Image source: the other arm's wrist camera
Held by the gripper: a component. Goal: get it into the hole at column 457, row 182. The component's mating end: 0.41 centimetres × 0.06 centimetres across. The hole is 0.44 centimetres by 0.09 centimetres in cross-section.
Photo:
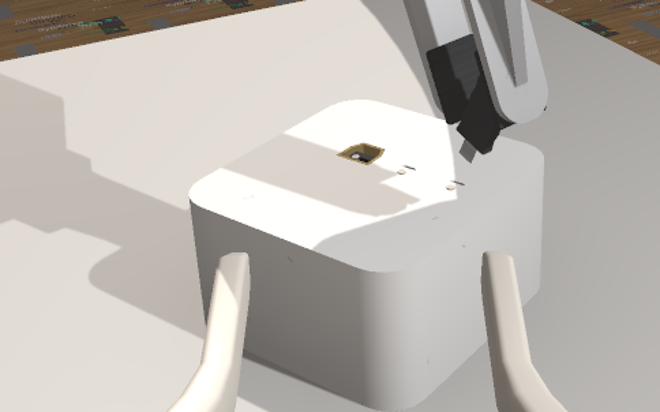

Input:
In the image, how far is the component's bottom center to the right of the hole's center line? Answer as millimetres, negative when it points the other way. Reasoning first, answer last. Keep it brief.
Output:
Bottom at [465, 157], hole at [457, 182]
Gap along the axis ≈ 15.2 mm
Pushed straight in, it lands at [465, 215]
Its miss has a component of 7.9 px to the right
Scale that way ≈ 4.17 px/mm
Offset = 7.9 / 4.17 = 1.9 mm
=> 1.9
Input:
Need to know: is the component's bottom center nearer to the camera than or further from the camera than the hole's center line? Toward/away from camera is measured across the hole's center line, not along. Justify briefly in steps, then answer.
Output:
Bottom at [465, 157], hole at [457, 182]
Gap along the axis ≈ 15.2 mm
Pushed straight in, it lands at [465, 215]
Its miss has a component of 32.4 px nearer to the camera
Scale that way ≈ 2.07 px/mm
Offset = 32.4 / 2.07 = 15.7 mm
=> nearer
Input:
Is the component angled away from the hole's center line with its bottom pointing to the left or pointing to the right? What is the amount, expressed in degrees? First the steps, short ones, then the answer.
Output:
Bottom at [465, 157]
10 mm back along its center line: [479, 125]
If it were straight, that would be at [465, 118]
The difference has a component of 14.2 px to the right
At about 4.49 px/mm, that's 14.2 / 4.49 = 3.2 mm
Its top leans asin(3.2 / 10) = 19° that way, so its bottom points to the left
=> left, 19 degrees
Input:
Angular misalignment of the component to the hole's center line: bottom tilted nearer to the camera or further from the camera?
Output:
further
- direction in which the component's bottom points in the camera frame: [-0.26, 0.72, 0.64]
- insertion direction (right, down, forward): [0.04, 0.90, 0.44]
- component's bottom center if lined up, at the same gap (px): [457, 127]
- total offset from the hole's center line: 15.8 mm
